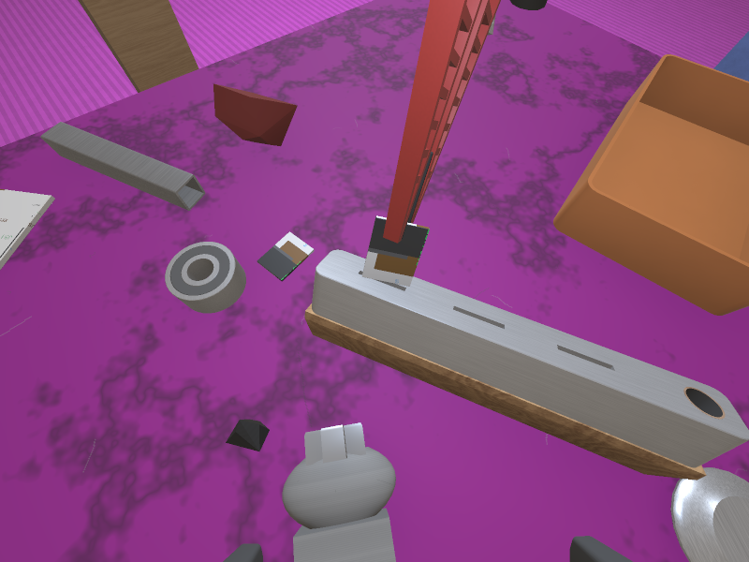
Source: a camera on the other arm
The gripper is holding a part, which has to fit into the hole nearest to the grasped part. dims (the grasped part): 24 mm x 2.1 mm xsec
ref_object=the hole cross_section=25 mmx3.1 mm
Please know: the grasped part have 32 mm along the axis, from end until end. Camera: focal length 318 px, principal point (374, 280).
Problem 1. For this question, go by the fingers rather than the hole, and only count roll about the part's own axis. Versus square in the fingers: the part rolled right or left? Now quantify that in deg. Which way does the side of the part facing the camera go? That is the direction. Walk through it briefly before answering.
Across its leading end, its midline runs from (362, 275) to (409, 285)
Square in the fingers, that would run from (364, 271) to (408, 290)
So it's rolled about 21° right
So: Right, 21°

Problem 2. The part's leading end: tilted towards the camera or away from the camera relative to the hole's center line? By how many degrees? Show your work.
If it were straight, the part would be seen about 53° from end-on
It's seen about 56° from end-on
Its back end leans 56 - 53 = 3° away from the camera, so its leading end points towards the camera
So: Towards, 3°

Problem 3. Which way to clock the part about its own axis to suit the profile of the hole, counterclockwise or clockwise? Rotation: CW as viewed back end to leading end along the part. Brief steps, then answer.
Across its leading end, its midline runs from (362, 275) to (409, 285)
Matched to the hole, that would run from (363, 272) to (408, 289)
So it's rolled about 16° counterclockwise
So: Clockwise

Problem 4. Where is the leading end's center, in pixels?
(386, 280)

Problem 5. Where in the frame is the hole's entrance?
(382, 280)

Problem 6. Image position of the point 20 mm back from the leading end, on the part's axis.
(396, 246)

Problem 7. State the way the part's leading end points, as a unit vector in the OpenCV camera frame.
[-0.21, 0.79, 0.57]

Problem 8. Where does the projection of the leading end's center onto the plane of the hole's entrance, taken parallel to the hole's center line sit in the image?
(385, 283)
